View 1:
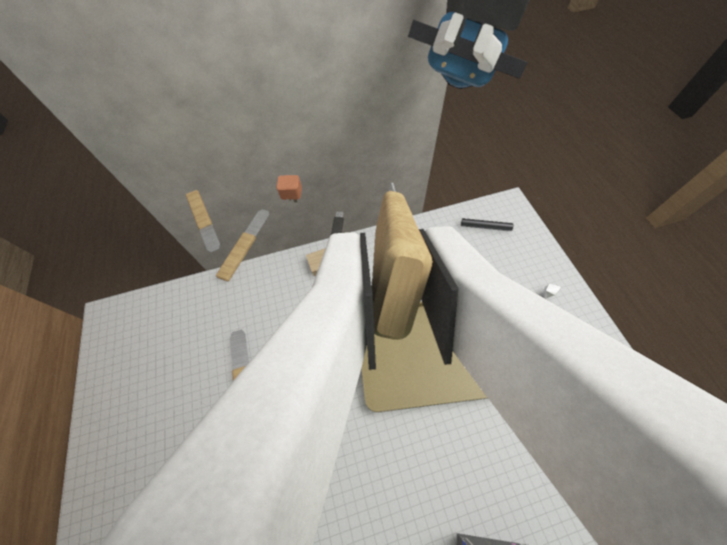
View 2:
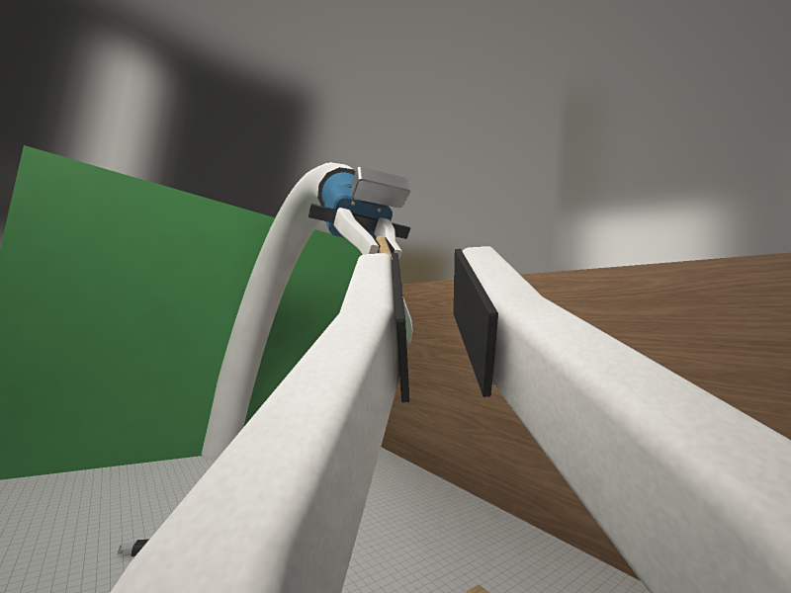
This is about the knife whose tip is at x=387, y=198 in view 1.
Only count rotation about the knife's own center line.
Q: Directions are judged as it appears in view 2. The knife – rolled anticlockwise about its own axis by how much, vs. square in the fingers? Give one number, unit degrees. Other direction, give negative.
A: 15

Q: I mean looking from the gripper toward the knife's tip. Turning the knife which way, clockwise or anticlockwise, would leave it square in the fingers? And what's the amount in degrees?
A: Anticlockwise, 15°

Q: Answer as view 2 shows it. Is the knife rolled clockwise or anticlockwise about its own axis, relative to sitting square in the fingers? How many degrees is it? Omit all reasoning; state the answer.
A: Anticlockwise, 15°
